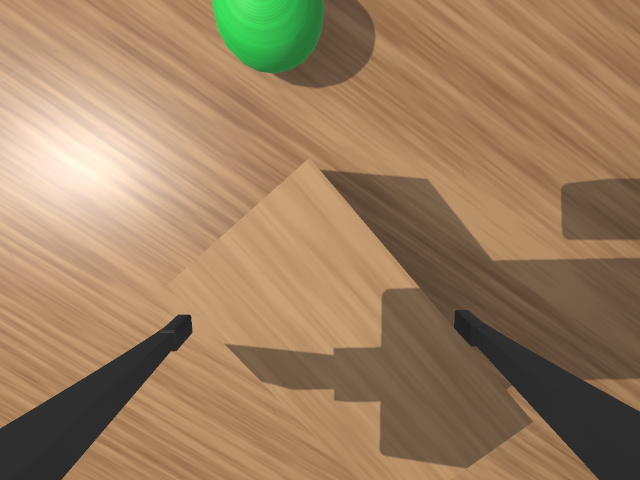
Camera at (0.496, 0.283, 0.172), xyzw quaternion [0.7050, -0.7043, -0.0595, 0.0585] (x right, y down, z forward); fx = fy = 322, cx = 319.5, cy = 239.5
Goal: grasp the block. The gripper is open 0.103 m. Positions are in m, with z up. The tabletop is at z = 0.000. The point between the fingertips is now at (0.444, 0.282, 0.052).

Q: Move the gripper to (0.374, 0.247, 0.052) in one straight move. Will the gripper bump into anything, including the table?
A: Yes

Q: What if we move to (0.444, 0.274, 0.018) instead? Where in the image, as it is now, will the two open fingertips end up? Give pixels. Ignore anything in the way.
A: (234, 294) and (441, 291)

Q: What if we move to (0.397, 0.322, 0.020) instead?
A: (145, 382) and (344, 379)

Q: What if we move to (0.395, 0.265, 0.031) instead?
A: (250, 400) and (463, 397)
